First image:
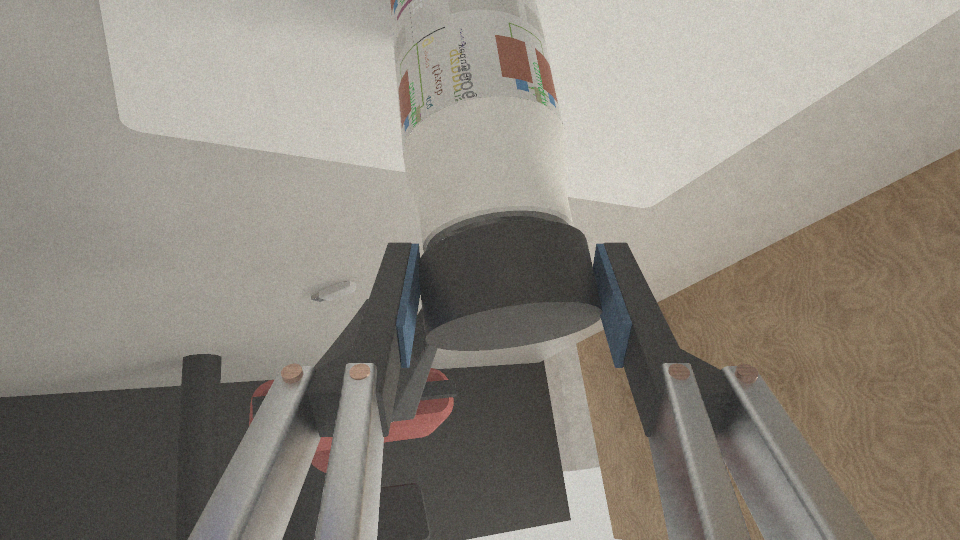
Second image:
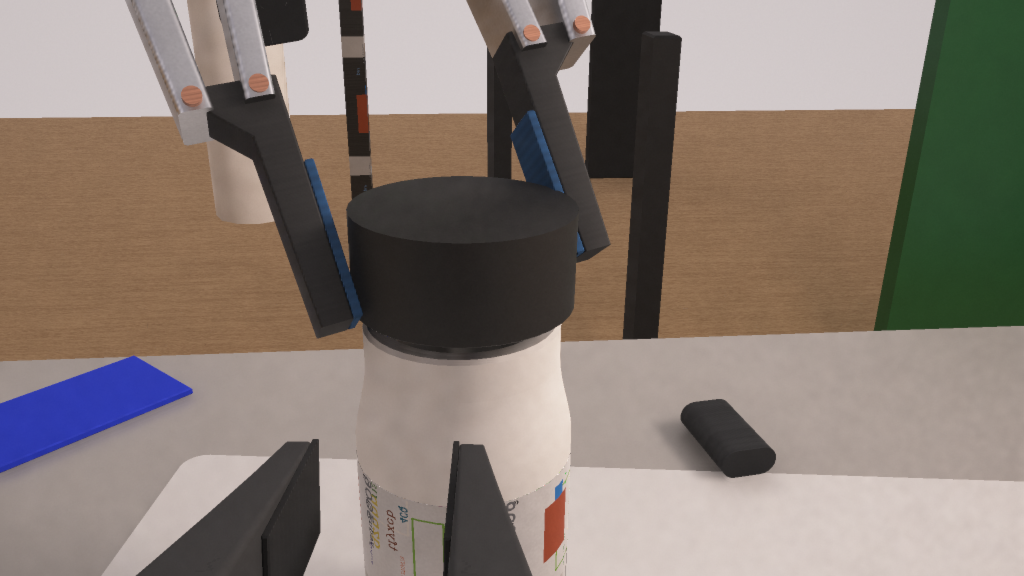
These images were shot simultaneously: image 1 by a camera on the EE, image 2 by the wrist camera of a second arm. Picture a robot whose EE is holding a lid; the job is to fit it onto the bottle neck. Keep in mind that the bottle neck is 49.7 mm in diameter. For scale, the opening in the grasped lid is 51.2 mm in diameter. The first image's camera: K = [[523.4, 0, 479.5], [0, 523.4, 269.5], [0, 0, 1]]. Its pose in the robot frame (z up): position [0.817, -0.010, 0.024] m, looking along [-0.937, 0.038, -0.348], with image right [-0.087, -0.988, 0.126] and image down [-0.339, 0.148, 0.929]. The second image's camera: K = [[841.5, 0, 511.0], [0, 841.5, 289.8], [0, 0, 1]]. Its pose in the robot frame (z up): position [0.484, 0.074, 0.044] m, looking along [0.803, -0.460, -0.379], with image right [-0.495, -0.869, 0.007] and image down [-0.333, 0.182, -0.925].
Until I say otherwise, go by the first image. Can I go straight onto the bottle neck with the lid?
Yes. It's lined up and straight, so slide it straight on.
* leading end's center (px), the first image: (502, 257)
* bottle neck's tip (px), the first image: (498, 244)
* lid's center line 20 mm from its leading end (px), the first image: (511, 316)
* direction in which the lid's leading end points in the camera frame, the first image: [-0.13, -0.93, 0.34]
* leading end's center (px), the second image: (464, 299)
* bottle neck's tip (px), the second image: (462, 316)
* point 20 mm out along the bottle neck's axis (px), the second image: (461, 241)
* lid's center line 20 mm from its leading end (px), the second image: (463, 222)
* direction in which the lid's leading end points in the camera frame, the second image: [-0.02, 0.92, 0.38]
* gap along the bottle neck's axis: 4.6 mm
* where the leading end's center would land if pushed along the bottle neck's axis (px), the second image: (464, 316)
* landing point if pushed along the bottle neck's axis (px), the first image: (500, 244)
